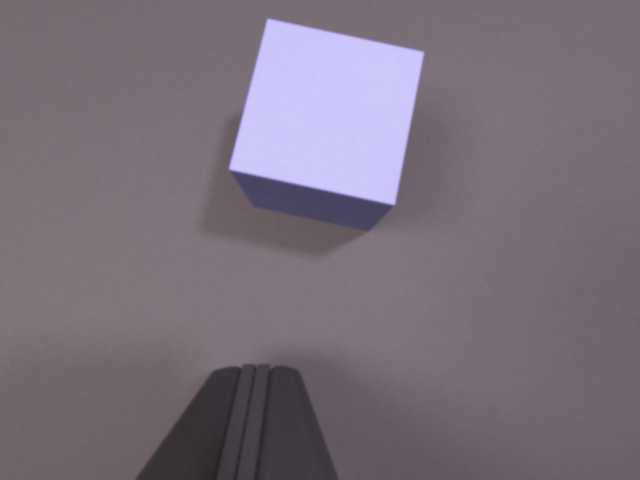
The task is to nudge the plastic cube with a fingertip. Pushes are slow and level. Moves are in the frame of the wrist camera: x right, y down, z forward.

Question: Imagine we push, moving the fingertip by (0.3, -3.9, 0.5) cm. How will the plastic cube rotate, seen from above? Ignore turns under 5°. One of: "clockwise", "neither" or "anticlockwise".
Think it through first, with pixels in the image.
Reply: The push goes from (257, 381) to (278, 181).
In the image, it goes mostly up.
The center of mass is at (326, 140). Projected to the push's height, it's at (325, 149).
The push's line passes left of the center of mass.
Pushing up, left of the center of mass, turns it clockwise.
Answer: clockwise
